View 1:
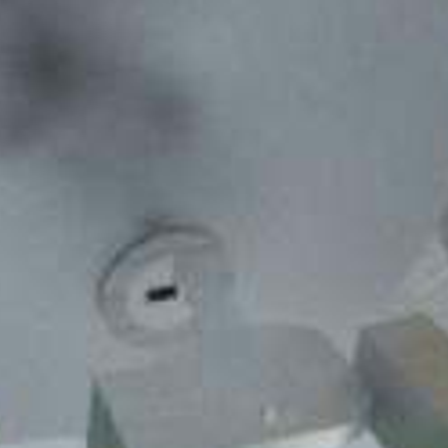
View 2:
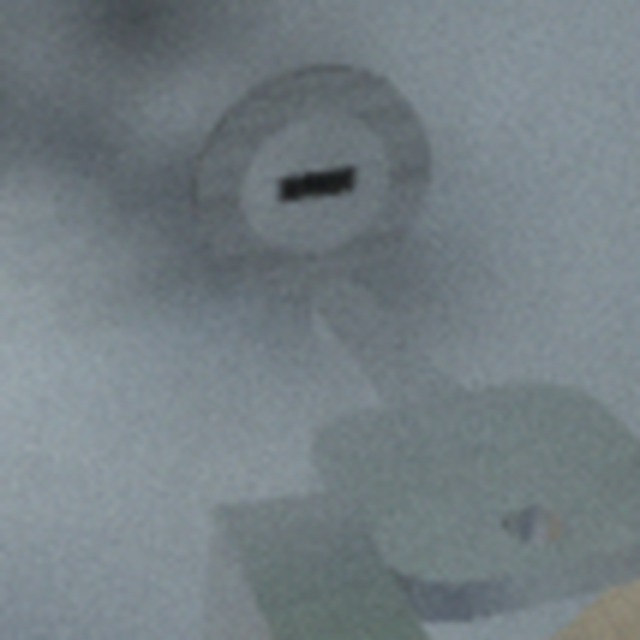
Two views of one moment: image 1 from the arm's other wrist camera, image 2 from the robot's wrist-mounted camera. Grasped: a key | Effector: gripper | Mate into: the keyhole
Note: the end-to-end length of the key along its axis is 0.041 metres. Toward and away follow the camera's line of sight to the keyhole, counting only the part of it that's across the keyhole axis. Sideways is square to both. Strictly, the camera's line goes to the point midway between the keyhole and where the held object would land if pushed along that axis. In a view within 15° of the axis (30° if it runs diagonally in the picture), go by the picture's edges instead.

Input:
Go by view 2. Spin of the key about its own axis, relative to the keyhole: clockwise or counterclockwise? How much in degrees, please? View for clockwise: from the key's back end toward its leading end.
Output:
clockwise, 2 degrees
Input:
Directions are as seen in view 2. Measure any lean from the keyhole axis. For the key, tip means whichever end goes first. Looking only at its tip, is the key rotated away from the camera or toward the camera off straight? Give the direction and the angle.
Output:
Toward the camera, 2°
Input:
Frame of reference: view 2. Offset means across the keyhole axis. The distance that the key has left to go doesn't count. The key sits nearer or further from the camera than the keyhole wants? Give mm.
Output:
Further, 6.5 mm.
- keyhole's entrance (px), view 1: [168, 292]
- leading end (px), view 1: [180, 263]
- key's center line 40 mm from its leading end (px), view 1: [288, 442]
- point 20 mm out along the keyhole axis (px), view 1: [216, 372]
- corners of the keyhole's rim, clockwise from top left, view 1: [146, 289], [191, 281], [190, 295], [145, 303]
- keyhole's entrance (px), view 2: [316, 184]
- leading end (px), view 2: [335, 292]
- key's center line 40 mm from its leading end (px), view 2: [554, 573]
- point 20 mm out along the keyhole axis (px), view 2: [401, 291]
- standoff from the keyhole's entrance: 4.8 mm
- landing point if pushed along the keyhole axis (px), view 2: [317, 267]
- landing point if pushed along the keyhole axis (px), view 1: [169, 247]
